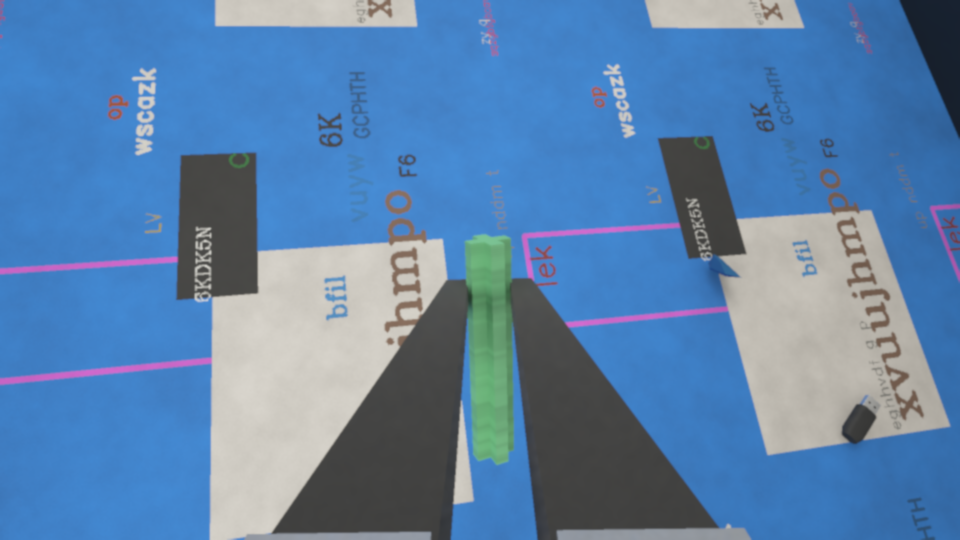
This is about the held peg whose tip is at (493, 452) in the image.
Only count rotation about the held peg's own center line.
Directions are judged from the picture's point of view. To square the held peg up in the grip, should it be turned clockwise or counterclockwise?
Clockwise
